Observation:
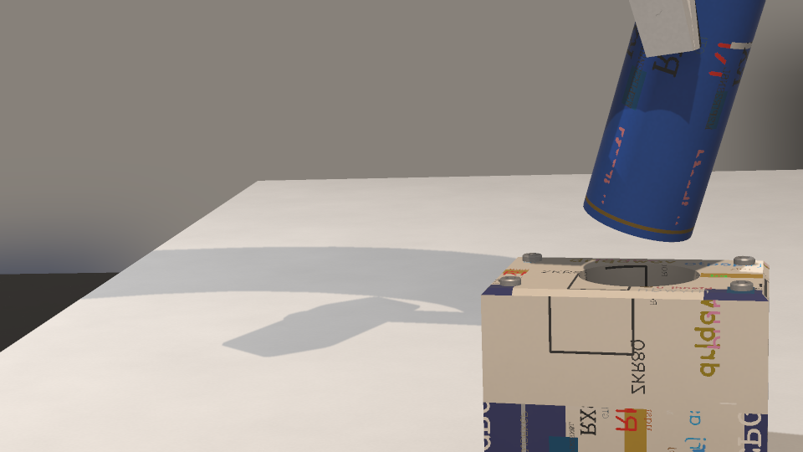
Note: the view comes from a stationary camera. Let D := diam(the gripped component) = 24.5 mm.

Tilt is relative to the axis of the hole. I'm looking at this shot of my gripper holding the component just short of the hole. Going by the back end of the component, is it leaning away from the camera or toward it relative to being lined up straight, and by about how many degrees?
Toward the camera, 9°

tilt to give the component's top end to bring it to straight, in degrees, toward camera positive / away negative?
-9°

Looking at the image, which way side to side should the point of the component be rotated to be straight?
Right

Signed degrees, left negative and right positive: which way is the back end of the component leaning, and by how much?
+16°
